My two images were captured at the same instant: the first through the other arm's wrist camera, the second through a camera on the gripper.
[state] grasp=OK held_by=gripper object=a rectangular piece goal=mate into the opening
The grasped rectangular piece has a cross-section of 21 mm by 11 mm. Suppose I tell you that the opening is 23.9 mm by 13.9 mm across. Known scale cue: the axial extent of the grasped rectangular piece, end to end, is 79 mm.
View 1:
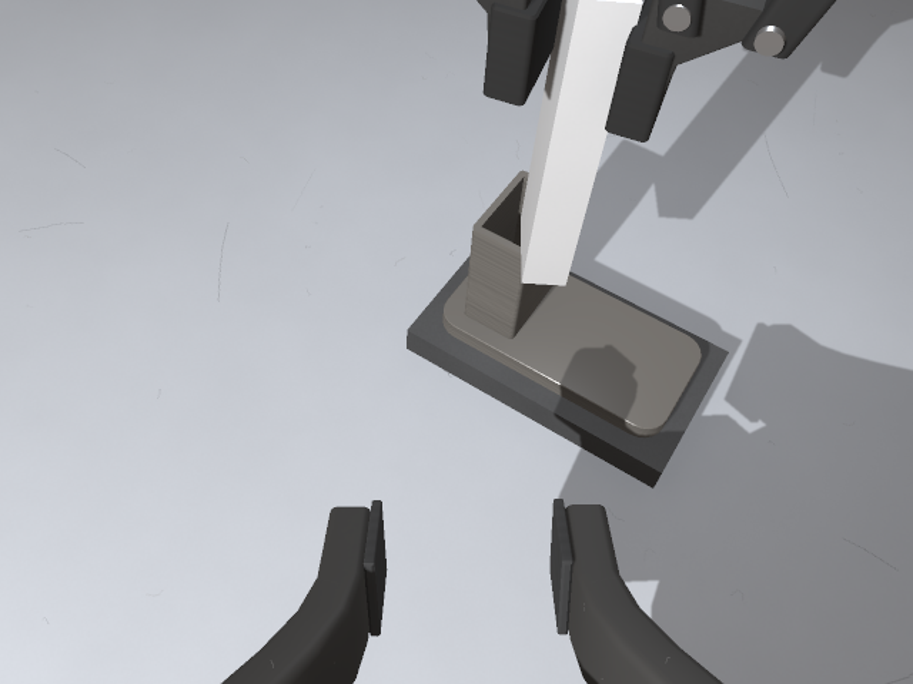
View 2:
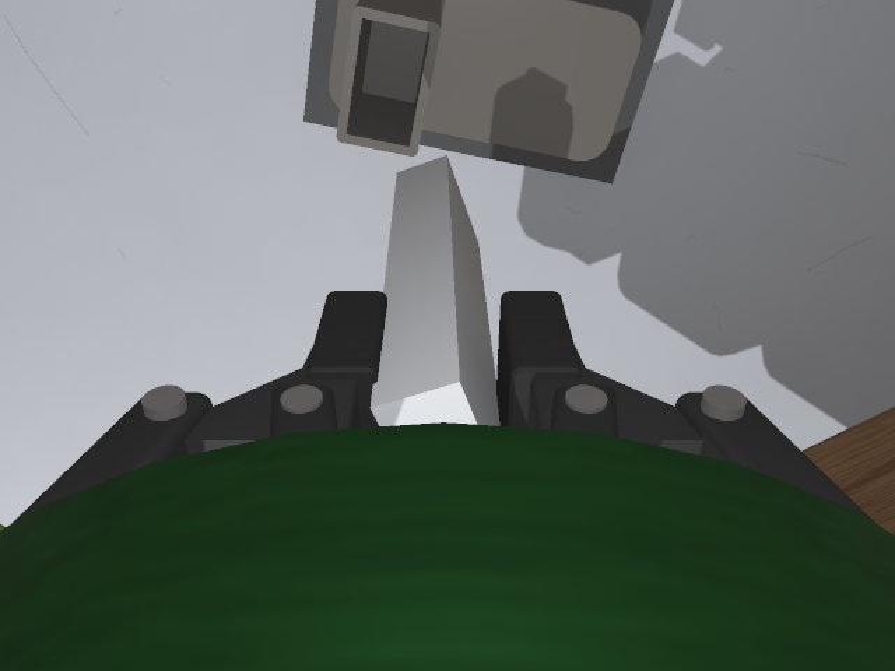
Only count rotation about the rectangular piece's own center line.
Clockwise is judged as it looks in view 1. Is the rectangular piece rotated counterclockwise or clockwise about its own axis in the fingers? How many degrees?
counterclockwise, 19°

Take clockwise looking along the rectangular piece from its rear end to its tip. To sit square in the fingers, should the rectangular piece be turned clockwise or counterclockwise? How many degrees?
clockwise, 19°

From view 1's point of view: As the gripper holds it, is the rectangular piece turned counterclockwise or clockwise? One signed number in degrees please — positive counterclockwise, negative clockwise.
19
